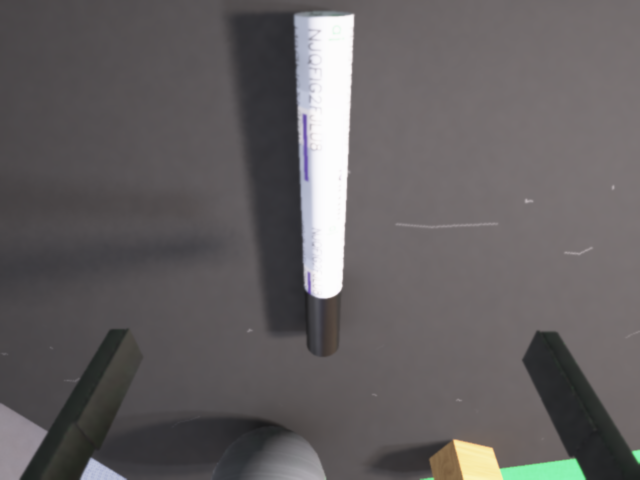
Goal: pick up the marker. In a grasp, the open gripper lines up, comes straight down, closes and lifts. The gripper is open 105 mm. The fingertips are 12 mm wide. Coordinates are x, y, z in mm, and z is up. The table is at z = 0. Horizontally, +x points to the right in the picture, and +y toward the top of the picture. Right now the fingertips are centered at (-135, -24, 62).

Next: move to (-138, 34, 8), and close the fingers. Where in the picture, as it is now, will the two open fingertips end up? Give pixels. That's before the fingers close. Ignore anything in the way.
(145, 67) and (504, 62)

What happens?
It's held firmly, and lifts cleanly.

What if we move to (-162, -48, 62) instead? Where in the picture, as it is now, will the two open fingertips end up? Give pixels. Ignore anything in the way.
(73, 389) and (412, 393)
